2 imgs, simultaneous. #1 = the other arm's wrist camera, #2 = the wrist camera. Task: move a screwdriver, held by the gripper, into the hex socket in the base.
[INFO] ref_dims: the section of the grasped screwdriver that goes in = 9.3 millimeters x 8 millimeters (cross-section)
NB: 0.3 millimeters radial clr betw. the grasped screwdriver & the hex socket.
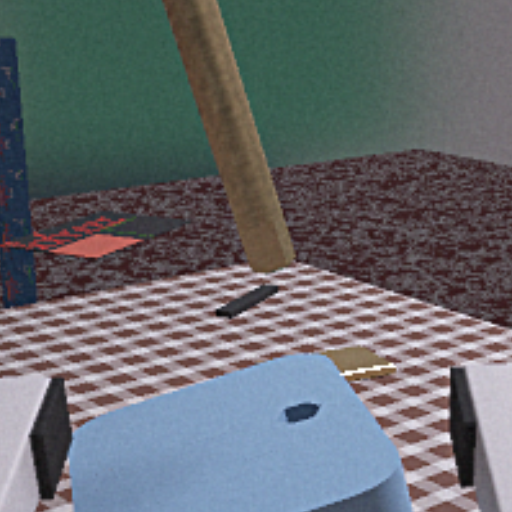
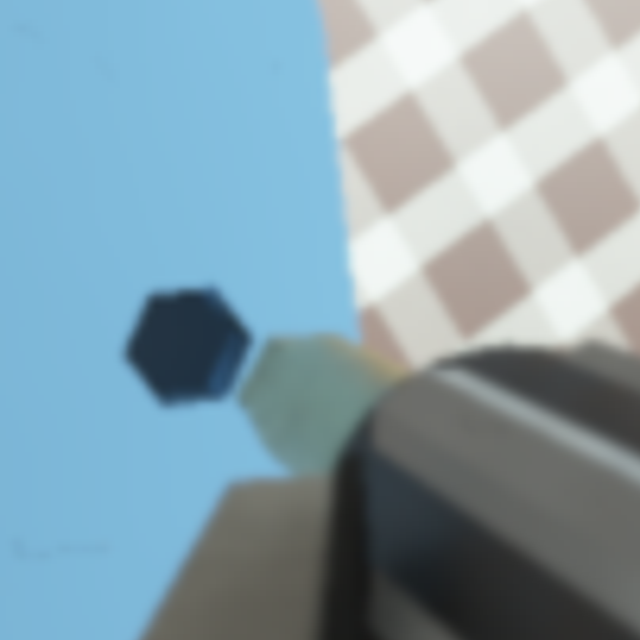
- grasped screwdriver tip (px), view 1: (274, 266)
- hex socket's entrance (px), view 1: (299, 412)
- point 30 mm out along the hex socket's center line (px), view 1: (262, 280)
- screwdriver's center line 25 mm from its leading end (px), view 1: (235, 145)
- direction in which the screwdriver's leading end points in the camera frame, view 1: [0.27, 0.86, 0.44]
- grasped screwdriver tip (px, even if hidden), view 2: (304, 393)
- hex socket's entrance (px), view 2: (188, 346)
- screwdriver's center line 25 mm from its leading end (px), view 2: (356, 429)
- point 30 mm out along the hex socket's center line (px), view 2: (250, 371)
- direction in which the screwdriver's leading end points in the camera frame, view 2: [-0.23, -0.08, 0.97]
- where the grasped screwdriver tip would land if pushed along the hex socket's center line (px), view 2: (230, 364)
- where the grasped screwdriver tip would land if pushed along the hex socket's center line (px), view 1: (314, 411)
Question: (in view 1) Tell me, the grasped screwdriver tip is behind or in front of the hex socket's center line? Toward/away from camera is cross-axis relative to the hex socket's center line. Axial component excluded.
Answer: in front
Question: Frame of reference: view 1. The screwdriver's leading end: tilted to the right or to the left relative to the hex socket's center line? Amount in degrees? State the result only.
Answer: 2 deg right
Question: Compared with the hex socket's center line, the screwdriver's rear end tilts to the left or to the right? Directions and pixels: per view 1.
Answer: left
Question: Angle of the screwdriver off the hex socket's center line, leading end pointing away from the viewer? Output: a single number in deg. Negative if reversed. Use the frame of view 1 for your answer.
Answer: 1
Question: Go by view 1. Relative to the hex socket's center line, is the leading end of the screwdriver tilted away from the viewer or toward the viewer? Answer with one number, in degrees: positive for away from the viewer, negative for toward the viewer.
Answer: 1
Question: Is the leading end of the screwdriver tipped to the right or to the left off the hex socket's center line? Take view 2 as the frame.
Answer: right
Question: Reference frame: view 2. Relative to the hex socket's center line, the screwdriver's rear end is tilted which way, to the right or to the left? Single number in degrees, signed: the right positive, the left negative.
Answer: -2
